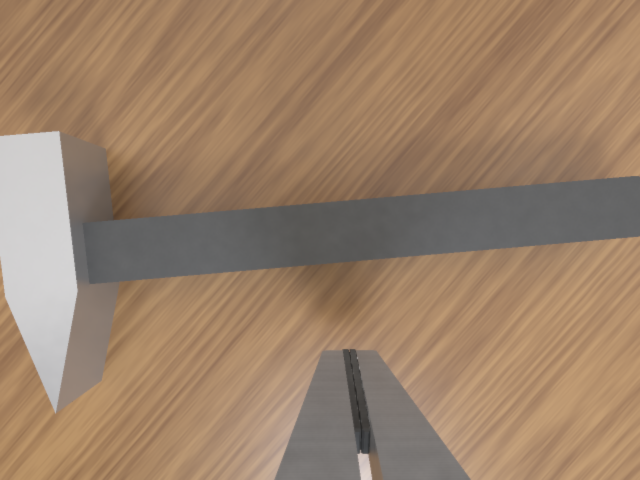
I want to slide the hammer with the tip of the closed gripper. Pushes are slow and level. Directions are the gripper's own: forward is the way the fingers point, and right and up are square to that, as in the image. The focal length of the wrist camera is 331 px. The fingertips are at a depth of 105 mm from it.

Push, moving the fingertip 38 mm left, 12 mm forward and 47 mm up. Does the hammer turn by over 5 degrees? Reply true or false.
true
